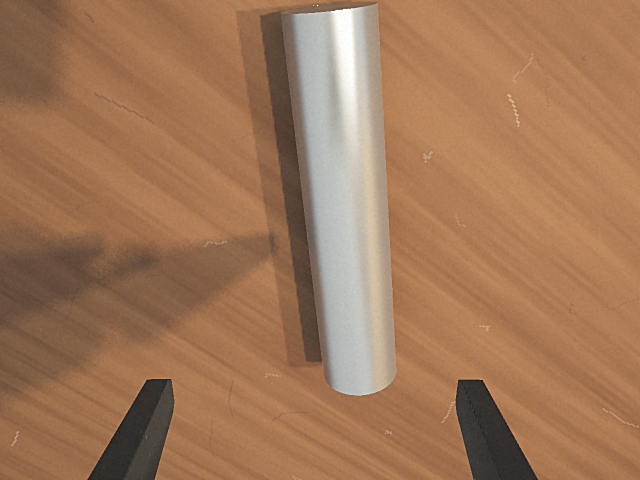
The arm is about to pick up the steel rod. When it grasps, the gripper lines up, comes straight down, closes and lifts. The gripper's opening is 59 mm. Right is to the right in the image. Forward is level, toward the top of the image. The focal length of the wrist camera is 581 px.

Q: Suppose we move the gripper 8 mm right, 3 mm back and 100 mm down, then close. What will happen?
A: It's held firmly, and lifts cleanly.

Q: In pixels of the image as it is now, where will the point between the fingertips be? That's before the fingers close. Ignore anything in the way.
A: (340, 213)

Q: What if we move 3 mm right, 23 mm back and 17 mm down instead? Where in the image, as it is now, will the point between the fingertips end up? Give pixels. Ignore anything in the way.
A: (328, 417)

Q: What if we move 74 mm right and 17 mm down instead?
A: (629, 342)

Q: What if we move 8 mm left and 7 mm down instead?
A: (279, 369)
